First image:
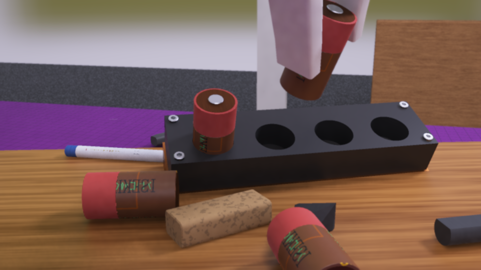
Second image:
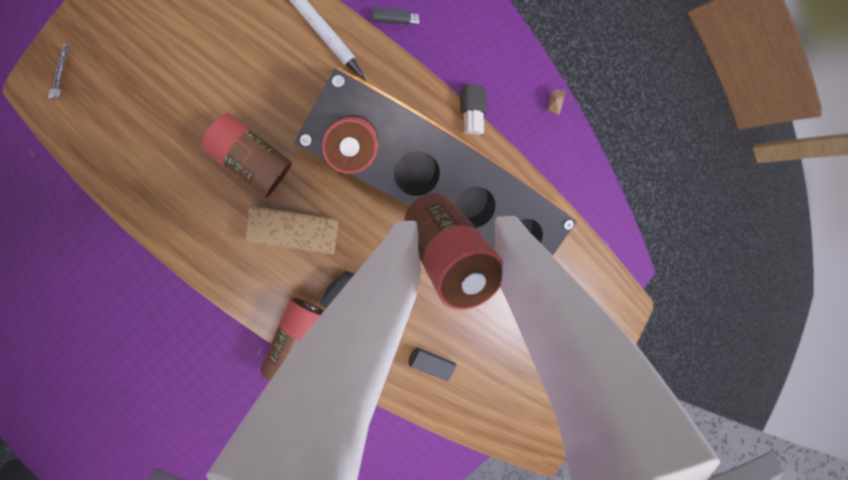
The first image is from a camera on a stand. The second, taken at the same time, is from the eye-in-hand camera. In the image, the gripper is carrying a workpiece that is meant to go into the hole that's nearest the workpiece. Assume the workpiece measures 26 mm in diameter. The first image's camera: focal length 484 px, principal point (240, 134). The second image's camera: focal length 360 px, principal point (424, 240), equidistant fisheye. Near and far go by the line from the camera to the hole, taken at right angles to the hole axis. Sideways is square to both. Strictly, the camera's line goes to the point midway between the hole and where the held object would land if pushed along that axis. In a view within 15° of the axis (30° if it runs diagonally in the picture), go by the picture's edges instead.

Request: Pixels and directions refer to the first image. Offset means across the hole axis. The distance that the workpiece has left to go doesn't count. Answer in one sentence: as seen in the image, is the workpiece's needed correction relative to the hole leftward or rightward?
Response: Its needed correction is leftward.
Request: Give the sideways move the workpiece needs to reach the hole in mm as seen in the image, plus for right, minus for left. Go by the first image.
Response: -10 mm
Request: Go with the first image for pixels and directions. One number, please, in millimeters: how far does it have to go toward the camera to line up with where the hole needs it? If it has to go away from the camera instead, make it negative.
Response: -6 mm
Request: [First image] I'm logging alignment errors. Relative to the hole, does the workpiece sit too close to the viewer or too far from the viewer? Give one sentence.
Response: It sits too close to the viewer.
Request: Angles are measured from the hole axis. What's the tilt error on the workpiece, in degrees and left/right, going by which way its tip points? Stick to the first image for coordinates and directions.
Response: 11° left
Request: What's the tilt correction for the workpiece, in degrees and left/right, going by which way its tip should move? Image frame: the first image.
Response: 11° right
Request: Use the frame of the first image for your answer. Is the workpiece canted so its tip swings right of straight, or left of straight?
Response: Left
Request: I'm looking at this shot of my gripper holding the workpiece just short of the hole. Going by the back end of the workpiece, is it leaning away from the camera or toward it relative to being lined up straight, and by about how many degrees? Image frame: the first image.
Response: Away from the camera, 3°
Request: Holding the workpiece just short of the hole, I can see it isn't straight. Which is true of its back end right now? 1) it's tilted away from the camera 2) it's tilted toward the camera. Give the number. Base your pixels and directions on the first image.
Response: 1
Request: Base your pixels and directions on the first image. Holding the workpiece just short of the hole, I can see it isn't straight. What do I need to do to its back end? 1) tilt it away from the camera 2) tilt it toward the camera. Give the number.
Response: 2
